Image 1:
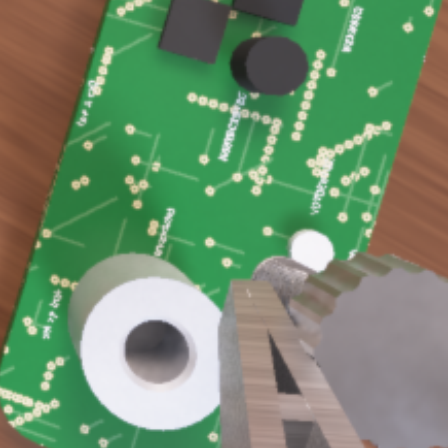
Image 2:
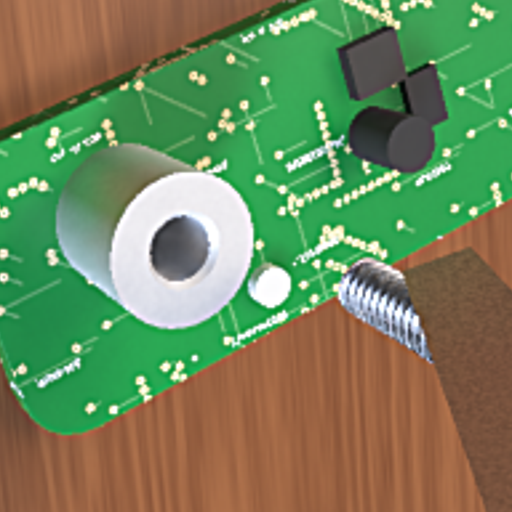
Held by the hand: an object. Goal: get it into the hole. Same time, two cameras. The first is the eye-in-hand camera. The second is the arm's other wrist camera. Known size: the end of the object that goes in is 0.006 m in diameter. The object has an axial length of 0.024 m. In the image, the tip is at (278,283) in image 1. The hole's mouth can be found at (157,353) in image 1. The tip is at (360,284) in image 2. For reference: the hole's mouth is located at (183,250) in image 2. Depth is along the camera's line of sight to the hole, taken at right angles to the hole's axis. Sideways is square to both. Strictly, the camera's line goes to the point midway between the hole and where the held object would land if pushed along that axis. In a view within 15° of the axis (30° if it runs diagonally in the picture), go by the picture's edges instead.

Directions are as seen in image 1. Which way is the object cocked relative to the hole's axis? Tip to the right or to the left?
left

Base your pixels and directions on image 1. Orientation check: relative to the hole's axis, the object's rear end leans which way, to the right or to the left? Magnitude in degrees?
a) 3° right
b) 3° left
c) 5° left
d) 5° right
d

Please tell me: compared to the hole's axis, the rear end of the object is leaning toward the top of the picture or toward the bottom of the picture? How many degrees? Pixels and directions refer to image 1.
1° down

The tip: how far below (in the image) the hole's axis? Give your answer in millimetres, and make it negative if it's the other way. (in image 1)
-10

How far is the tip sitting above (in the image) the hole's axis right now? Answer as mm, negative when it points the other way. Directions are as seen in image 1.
10

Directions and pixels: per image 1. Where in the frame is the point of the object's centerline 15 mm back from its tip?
(352,328)

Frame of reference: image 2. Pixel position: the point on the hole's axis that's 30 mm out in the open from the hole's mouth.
(395,376)

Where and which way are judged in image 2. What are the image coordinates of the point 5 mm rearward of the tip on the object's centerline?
(399,306)

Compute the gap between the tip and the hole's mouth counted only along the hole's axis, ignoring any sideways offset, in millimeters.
10

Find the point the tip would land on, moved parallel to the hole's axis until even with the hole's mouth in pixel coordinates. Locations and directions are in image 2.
(299,253)

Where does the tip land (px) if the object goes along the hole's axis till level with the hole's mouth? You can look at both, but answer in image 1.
(250,263)

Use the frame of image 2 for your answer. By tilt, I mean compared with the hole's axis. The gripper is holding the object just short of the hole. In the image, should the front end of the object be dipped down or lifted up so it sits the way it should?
down

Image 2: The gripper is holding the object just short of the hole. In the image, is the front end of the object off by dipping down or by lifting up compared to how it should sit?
up

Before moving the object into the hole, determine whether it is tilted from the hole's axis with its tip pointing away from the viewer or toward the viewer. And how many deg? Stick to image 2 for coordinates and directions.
5° toward
